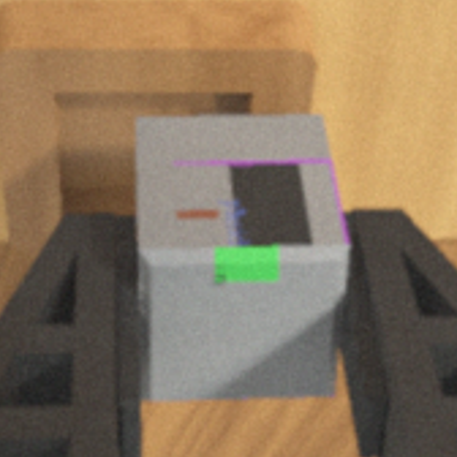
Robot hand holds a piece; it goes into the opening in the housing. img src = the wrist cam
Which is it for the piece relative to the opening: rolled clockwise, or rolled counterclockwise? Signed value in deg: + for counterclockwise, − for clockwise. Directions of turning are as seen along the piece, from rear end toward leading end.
+1

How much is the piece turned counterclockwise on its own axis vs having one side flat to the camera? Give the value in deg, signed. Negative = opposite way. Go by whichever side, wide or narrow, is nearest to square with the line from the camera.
-6

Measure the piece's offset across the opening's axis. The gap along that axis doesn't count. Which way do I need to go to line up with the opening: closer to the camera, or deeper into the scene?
Deeper into the scene.

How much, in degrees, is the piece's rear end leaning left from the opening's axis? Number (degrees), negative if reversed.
-1

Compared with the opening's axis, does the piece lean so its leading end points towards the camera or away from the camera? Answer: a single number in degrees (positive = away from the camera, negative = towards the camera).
+13

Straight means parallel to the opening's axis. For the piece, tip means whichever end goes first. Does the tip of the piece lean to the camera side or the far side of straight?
It leans to the far side, by 13°.

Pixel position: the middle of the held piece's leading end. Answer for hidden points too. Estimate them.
[226, 185]

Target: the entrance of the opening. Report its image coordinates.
[153, 158]

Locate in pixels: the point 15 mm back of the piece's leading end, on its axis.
[236, 285]

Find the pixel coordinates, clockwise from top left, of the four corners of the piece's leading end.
[145, 119], [310, 117], [301, 246], [146, 249]

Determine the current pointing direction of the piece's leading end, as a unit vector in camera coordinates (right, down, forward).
[-0.05, -0.61, 0.79]

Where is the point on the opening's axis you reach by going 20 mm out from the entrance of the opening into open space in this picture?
[156, 322]

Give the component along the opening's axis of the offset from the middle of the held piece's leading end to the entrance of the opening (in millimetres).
5.7

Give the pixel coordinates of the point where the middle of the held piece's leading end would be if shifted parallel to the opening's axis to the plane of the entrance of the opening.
[223, 141]
